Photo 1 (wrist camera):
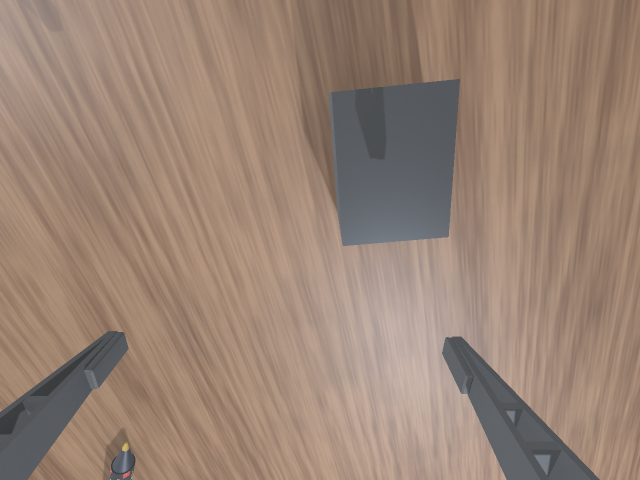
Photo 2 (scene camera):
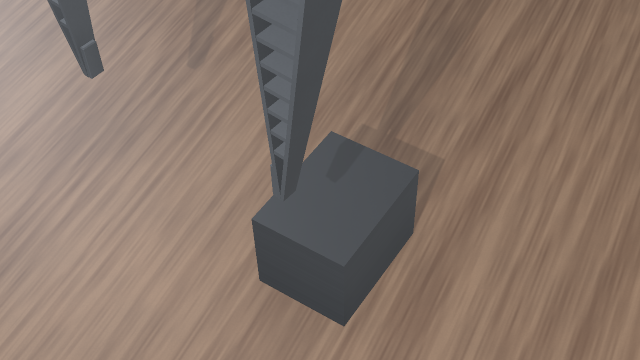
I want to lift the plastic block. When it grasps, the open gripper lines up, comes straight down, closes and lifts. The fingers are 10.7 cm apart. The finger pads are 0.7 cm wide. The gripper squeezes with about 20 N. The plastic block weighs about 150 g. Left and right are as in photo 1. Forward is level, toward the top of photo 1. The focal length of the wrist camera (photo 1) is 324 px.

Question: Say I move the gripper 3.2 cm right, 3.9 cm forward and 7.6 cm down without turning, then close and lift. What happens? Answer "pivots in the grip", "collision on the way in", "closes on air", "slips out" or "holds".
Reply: holds
